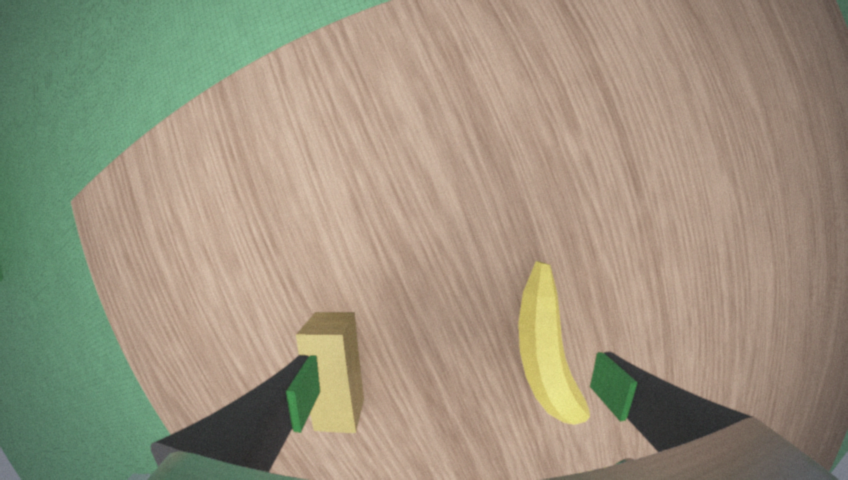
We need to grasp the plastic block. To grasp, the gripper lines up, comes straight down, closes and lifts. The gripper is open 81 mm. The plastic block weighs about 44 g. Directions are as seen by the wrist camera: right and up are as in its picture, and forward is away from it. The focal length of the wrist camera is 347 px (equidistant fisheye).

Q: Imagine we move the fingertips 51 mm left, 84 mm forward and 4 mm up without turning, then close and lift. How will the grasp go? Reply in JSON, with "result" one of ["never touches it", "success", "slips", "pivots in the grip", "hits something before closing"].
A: {"result": "never touches it"}
